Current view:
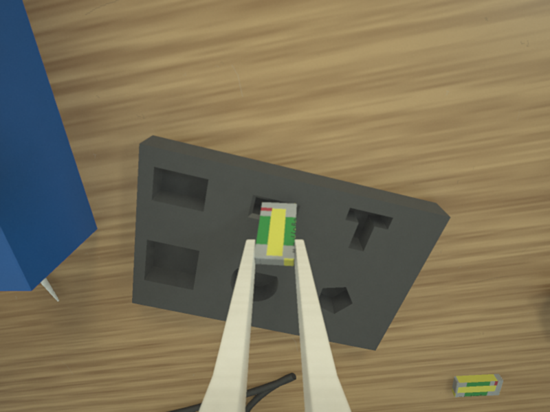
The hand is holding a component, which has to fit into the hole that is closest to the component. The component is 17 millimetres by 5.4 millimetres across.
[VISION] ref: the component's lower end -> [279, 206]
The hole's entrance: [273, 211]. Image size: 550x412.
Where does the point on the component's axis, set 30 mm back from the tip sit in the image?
[274, 256]

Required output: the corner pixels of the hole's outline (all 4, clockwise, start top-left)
[255, 198], [296, 207], [291, 223], [251, 214]

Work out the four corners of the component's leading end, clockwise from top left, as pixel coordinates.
[263, 202], [295, 203], [295, 209], [263, 208]

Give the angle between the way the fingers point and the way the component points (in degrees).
15.3°

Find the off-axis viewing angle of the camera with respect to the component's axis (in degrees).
47.0°

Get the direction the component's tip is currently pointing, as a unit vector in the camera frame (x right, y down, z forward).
[0.08, -0.73, 0.68]

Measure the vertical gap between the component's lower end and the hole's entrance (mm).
2.4 mm

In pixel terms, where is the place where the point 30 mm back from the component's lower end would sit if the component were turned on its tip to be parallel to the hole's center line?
[278, 238]

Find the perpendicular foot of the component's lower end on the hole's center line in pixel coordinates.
[273, 213]

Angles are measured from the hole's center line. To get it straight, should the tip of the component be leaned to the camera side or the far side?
Lean it 20.7° to the far side.

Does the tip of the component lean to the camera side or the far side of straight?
It leans to the camera side, by 20.7°.

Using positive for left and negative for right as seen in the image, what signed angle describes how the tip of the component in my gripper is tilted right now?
-2.1°

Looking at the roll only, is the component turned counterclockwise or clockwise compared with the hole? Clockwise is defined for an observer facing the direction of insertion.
Counterclockwise

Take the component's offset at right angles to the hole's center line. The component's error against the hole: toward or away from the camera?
Toward

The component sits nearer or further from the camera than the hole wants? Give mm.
Nearer, 4.4 mm.
